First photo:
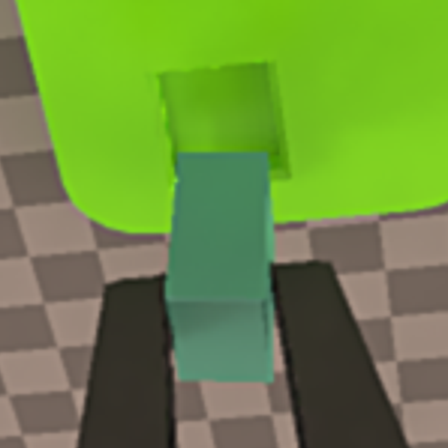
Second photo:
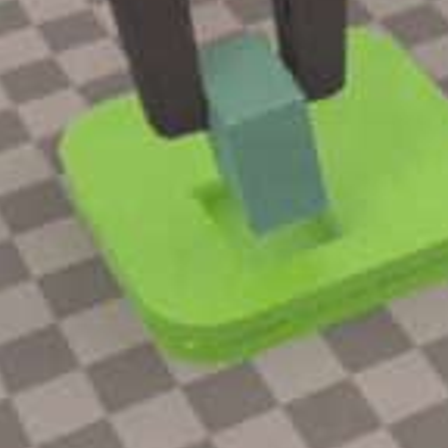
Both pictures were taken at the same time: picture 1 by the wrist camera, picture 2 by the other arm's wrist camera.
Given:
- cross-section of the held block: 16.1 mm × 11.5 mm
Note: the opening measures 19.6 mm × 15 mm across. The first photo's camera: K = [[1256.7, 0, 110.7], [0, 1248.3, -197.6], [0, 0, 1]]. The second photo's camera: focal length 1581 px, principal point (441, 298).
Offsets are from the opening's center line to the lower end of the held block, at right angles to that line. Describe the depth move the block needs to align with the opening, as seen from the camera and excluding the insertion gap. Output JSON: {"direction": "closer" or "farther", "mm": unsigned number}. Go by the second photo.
{"direction": "farther", "mm": 4}
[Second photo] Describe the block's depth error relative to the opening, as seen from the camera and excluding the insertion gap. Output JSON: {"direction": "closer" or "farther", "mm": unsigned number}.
{"direction": "closer", "mm": 4}
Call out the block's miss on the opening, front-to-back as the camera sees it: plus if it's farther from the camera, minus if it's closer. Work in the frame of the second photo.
-4 mm
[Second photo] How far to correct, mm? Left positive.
1 mm
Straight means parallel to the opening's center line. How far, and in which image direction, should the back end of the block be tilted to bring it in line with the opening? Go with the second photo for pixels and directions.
4° to the right
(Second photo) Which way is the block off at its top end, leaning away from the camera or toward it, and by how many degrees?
Toward the camera, 5°
